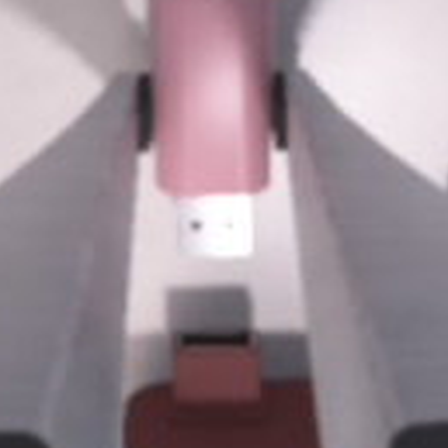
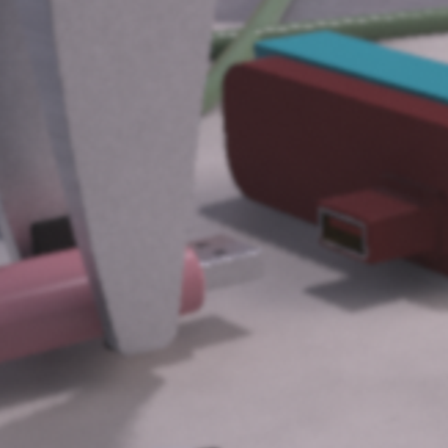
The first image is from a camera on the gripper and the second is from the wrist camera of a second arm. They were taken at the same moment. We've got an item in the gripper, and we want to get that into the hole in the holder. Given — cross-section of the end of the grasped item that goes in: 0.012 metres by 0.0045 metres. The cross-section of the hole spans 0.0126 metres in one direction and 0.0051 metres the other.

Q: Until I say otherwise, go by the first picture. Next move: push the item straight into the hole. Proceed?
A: Yes. It's lined up and straight, so slide it straight in.
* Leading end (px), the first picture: (214, 249)
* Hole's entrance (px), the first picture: (215, 340)
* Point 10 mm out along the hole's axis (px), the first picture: (214, 291)
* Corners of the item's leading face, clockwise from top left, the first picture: (178, 243), (250, 241), (251, 255), (177, 256)
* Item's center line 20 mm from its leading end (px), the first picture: (212, 139)
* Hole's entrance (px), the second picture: (342, 233)
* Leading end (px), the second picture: (243, 255)
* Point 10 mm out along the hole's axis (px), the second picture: (290, 245)
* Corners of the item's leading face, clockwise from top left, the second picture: (222, 233), (263, 250), (265, 278), (224, 260)
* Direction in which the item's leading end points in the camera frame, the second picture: [0.75, -0.25, 0.61]
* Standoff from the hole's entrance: 18 mm
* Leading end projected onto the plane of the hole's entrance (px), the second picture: (342, 232)
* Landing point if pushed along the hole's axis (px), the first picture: (216, 340)
